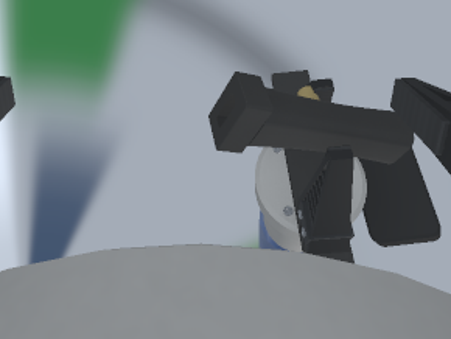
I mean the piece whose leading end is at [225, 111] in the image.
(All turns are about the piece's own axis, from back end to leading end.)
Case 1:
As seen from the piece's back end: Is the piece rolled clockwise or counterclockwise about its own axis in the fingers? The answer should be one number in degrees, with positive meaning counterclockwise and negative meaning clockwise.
-16

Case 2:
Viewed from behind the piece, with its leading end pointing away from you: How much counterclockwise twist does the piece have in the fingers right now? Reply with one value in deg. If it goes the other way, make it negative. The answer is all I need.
-16

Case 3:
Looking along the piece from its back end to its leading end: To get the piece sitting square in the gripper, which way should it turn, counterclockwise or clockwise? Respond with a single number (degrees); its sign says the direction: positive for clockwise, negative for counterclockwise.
-16

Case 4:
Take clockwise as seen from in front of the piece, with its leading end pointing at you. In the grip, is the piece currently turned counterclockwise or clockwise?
Counterclockwise
